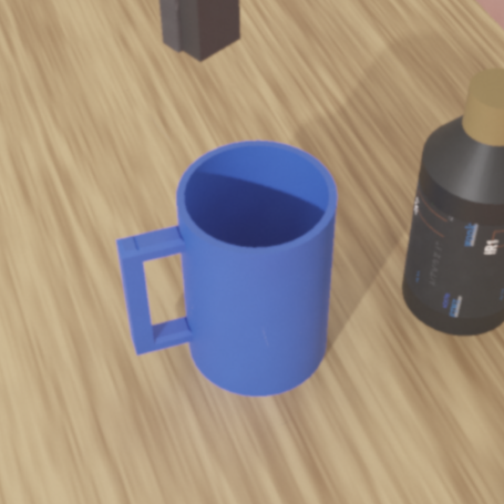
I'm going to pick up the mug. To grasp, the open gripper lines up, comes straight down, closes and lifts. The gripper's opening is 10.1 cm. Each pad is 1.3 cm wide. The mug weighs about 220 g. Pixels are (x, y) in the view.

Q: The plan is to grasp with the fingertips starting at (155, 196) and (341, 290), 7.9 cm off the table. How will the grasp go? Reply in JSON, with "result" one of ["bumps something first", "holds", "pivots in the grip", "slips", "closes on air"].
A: {"result": "holds"}
